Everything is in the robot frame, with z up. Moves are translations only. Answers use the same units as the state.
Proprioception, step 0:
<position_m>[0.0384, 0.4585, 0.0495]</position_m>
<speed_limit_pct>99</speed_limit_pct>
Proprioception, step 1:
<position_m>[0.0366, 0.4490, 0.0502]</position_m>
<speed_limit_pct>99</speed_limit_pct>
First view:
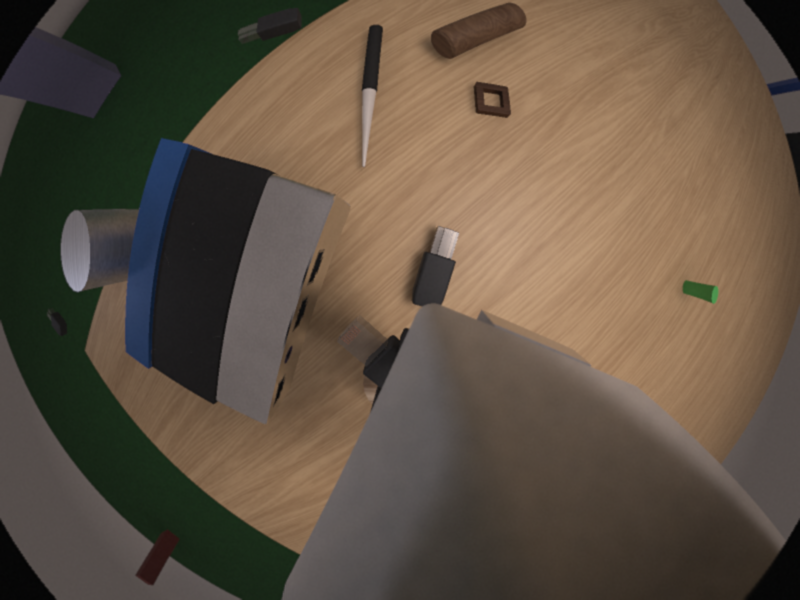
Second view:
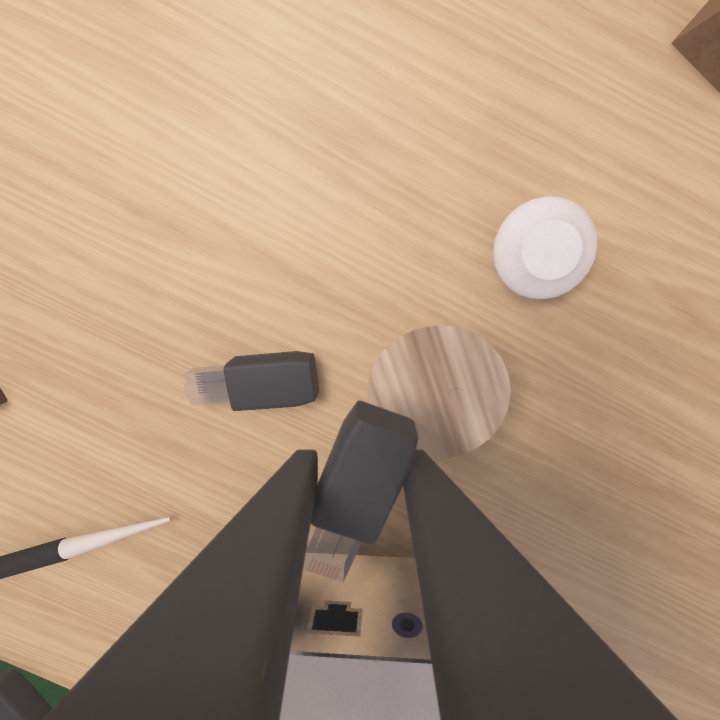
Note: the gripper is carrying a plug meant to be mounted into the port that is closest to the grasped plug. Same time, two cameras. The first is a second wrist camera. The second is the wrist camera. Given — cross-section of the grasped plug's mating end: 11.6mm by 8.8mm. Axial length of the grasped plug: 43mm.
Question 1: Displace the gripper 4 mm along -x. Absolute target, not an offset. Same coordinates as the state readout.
[0.0326, 0.4490, 0.0502]
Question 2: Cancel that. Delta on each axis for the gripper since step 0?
[-0.0018, -0.0095, 0.0007]
